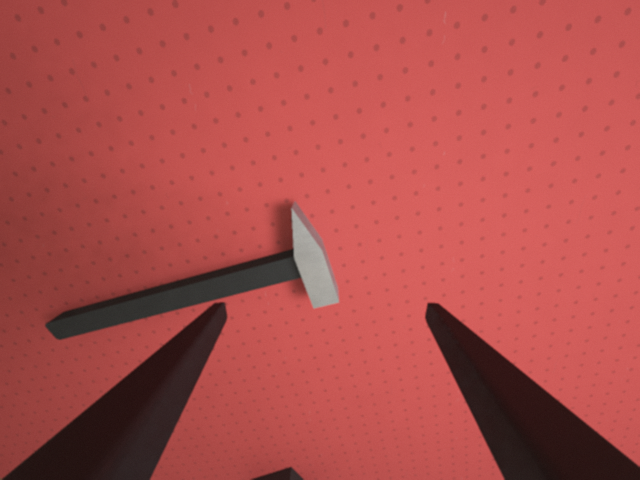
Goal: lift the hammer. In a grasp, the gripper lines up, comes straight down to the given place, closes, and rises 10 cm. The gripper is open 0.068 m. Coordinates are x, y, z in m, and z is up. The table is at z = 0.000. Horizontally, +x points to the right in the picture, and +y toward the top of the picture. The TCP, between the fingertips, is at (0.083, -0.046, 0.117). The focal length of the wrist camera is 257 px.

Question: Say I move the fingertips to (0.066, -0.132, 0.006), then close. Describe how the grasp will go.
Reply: The fingers miss it, and close on air.

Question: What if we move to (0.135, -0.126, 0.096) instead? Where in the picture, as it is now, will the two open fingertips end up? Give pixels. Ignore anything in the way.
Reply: (357, 408) and (486, 410)

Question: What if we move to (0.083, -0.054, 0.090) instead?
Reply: (250, 286) and (401, 286)
